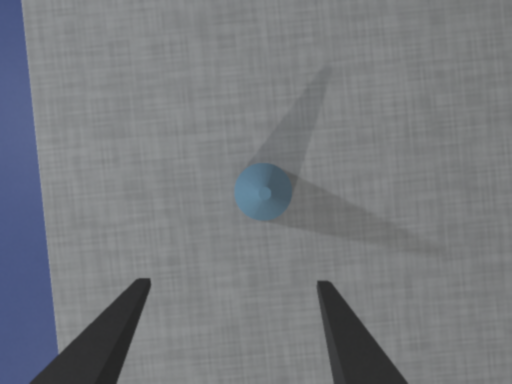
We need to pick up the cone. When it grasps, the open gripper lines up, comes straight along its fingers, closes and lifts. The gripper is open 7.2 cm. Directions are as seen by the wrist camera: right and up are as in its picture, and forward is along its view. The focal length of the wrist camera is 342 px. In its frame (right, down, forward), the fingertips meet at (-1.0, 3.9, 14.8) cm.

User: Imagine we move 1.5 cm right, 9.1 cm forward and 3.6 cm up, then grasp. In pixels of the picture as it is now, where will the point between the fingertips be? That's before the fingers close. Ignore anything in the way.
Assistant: (263, 196)

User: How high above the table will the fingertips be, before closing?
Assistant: 3.0 cm

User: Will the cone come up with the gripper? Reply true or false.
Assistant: true
